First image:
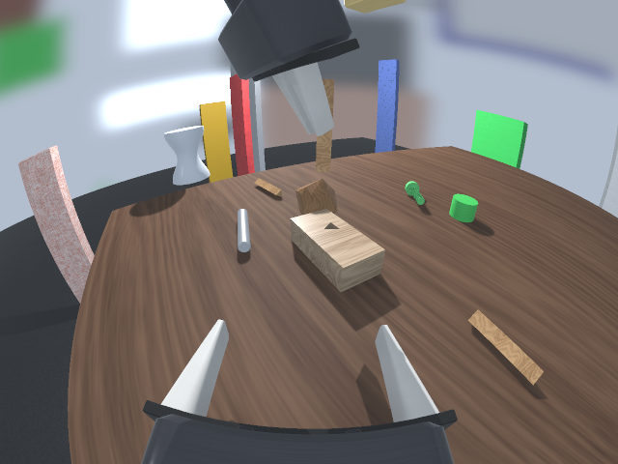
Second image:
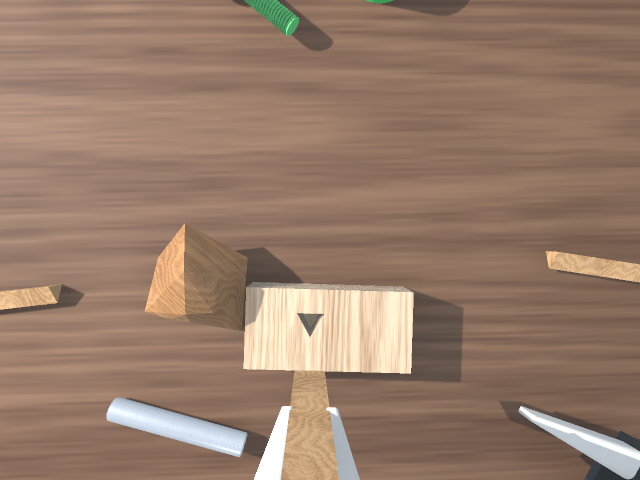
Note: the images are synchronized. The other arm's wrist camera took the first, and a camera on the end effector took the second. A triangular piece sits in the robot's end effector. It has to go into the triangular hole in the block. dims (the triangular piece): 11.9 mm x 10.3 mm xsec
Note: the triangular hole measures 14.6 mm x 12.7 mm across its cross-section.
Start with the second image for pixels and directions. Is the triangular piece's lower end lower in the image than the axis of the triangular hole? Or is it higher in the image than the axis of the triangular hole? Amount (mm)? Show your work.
Leading end at x=309, y=379, triangular hole at x=310, y=321
Gap along the axis ≈ 56.2 mm
Pushed straight in, it lands at x=310, y=341
Its miss has a component of 19.9 px down in the image
Scale that way ≈ 1.85 px/mm
Offset = 19.9 / 1.85 = 10.8 mm
So: Lower, 10.8 mm
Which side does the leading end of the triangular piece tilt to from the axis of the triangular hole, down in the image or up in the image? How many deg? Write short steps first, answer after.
Leading end at x=309, y=379
50 mm back along its center line: x=309, y=440
If it were straight, that would be at x=307, y=447
The difference has a component of 7.0 px up in the image
At about 3.77 px/mm, that's 7.0 / 3.77 = 1.9 mm
Its back end leans asin(1.9 / 50) = 2° that way, so its leading end points down in the image
So: Down, 2°
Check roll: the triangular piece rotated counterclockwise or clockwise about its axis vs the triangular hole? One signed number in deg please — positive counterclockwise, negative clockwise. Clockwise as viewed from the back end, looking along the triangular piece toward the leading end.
0
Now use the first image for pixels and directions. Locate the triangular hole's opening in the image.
x=331, y=226
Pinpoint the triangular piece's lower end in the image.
x=322, y=170
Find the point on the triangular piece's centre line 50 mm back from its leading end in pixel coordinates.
x=325, y=110
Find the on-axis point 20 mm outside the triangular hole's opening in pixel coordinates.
x=332, y=207
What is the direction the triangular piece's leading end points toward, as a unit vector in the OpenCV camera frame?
[-0.02, 0.87, 0.49]
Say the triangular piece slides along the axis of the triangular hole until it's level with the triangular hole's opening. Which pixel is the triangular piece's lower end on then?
x=321, y=229
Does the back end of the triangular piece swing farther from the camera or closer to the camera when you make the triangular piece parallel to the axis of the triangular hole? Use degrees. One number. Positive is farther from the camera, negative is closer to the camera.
-1
